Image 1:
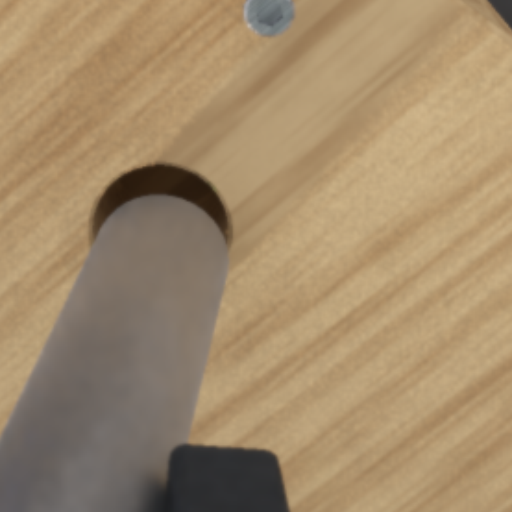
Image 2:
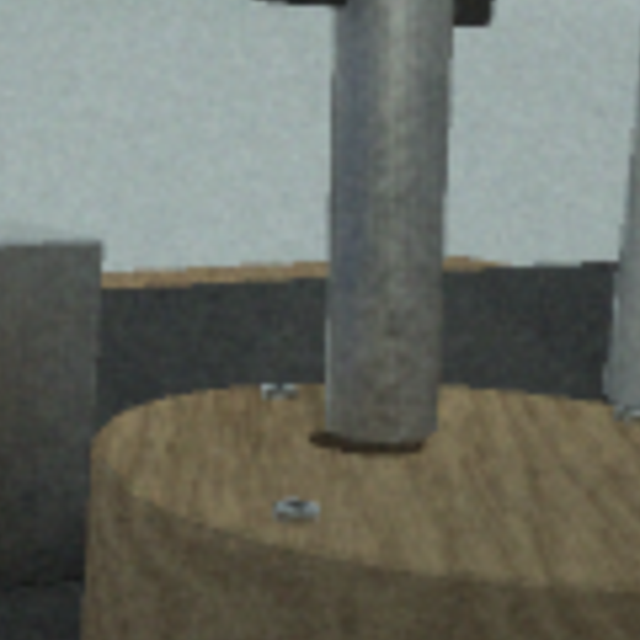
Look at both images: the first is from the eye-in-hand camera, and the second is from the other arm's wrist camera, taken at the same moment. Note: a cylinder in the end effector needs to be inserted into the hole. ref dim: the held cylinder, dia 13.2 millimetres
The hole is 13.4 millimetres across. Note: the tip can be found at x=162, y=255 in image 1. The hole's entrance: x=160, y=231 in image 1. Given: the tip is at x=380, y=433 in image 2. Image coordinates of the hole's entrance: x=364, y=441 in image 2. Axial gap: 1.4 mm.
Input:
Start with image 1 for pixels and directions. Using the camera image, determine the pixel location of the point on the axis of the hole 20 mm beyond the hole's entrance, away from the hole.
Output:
x=151, y=310
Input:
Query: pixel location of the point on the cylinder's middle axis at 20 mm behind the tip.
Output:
x=133, y=337
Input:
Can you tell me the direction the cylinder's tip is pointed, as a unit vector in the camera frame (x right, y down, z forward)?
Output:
[0.16, -0.24, 0.96]
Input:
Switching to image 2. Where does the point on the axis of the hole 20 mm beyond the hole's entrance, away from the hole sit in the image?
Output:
x=378, y=276
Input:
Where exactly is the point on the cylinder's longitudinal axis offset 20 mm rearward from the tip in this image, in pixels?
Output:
x=385, y=268
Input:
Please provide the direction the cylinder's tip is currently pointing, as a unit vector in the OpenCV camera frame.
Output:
[0.03, 0.96, 0.28]
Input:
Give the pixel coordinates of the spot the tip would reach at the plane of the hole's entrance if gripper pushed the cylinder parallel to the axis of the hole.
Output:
x=379, y=444
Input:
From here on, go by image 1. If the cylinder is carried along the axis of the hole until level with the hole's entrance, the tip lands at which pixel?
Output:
x=162, y=250
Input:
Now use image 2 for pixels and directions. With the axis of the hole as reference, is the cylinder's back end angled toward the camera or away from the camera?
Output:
Toward
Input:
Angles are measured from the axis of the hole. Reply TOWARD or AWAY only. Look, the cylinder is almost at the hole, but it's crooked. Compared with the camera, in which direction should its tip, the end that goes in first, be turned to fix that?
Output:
TOWARD
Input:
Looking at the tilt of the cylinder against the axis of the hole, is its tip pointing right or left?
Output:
Right
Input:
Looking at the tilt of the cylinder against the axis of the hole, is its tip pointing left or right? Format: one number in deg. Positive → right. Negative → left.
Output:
+3
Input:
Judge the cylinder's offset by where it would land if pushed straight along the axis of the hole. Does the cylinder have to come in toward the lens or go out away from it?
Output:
out
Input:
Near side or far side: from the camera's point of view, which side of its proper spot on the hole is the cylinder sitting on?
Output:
Near side
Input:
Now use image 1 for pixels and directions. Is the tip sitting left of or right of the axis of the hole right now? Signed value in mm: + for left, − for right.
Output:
-0.5
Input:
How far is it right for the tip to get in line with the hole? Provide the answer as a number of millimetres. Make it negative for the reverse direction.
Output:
-0.5
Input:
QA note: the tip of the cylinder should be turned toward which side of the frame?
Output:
Left
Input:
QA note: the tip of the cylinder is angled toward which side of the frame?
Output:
Right
